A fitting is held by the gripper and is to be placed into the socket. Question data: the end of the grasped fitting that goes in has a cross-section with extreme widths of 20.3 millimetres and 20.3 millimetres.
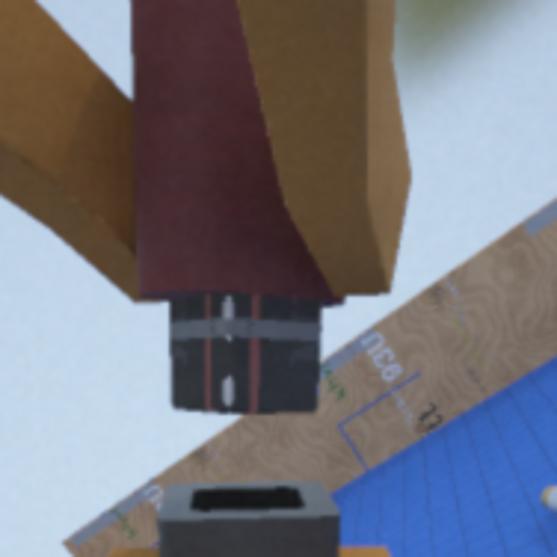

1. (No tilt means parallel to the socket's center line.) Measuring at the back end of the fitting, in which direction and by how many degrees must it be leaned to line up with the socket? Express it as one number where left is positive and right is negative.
+2°

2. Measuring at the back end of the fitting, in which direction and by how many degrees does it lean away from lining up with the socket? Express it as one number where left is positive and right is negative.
-2°

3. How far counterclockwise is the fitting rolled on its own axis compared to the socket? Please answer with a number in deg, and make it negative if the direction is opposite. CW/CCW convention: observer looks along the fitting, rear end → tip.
32

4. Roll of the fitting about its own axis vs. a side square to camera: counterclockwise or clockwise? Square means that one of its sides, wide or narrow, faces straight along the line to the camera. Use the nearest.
counterclockwise

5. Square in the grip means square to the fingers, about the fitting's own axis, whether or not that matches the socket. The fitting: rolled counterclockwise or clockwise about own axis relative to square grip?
clockwise

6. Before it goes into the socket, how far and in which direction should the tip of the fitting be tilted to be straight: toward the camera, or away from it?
3° away from the camera

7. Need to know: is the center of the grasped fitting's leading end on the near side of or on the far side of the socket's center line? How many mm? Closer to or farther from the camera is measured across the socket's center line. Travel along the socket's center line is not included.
Can't tell exactly from this view: somewhere between 6 mm to the near side and 6 mm to the far side. I'd look again from closer, or from another side.
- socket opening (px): (246, 498)
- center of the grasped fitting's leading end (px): (243, 411)
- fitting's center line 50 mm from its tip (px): (247, 79)
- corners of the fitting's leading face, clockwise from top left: (168, 409), (257, 408), (320, 413), (227, 414)
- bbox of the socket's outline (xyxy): [188, 486, 307, 512]
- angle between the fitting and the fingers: 66°
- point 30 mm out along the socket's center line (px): (243, 325)
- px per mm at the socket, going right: 5.4
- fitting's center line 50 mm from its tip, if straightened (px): (236, 73)
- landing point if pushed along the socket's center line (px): (245, 500)
